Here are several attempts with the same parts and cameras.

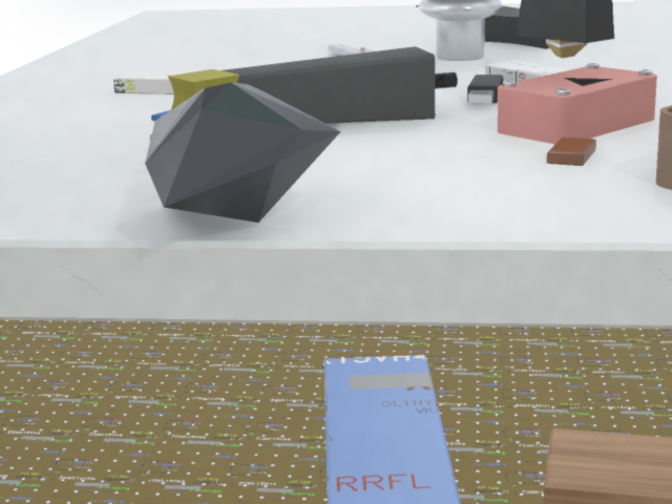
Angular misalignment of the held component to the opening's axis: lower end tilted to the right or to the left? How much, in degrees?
0.3 degrees left
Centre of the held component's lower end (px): (563, 56)

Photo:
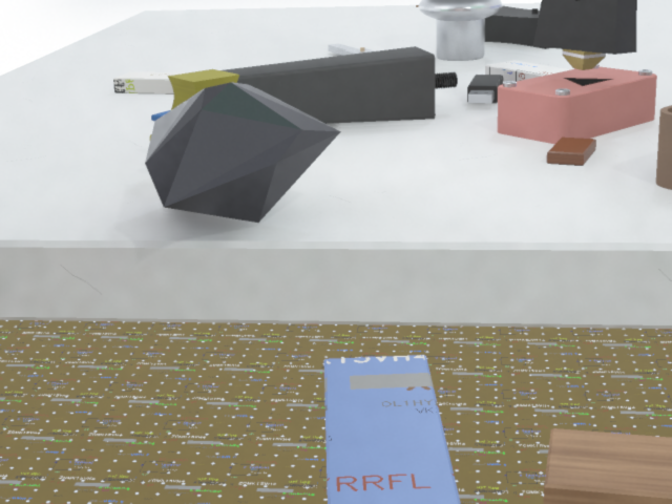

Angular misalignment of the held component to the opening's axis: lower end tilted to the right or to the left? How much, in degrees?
3.1 degrees left
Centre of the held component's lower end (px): (582, 69)
